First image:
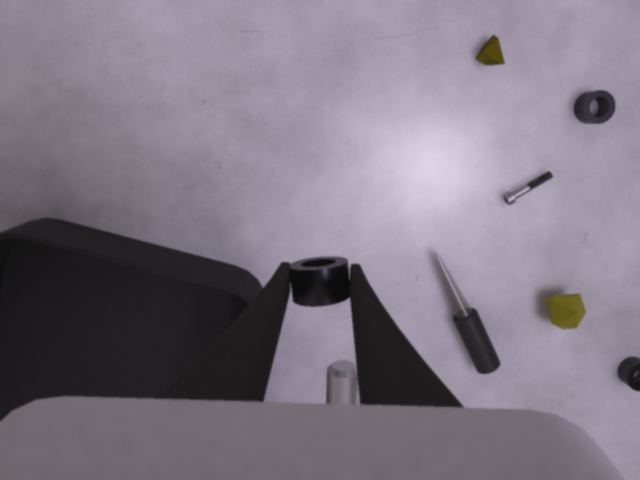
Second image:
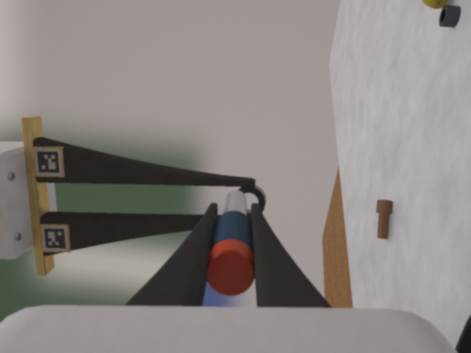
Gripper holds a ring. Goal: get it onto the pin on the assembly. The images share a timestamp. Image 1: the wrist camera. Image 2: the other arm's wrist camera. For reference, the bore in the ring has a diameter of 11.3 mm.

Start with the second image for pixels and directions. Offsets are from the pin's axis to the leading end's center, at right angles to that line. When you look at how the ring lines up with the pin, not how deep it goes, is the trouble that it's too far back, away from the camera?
Yes
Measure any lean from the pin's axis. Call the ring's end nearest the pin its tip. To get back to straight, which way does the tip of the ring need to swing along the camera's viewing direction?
Away from the camera
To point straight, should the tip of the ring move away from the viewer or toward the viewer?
away
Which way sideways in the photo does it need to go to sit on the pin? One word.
left
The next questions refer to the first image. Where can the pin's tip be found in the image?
[343, 365]
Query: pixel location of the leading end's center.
[321, 298]
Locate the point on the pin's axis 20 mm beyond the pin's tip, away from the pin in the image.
[345, 307]
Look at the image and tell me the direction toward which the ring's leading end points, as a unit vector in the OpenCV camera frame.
[0.10, 0.98, 0.17]
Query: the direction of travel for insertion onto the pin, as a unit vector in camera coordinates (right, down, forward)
[-0.02, 0.96, 0.27]
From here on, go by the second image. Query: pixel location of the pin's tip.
[236, 199]
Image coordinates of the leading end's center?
[248, 203]
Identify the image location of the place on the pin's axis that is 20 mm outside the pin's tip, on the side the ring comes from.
[236, 190]
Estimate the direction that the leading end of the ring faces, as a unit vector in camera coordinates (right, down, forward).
[-0.12, 0.09, -0.99]
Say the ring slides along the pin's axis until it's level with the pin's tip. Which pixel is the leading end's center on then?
[248, 213]
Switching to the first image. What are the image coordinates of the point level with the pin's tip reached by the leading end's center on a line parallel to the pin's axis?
[320, 355]
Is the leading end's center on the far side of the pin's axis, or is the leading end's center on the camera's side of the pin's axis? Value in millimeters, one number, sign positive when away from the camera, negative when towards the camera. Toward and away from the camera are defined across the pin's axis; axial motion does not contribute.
6.5
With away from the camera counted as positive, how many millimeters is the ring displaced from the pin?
6.5 mm
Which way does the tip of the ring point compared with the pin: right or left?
Right
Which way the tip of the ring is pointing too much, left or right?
It points too much to the right.
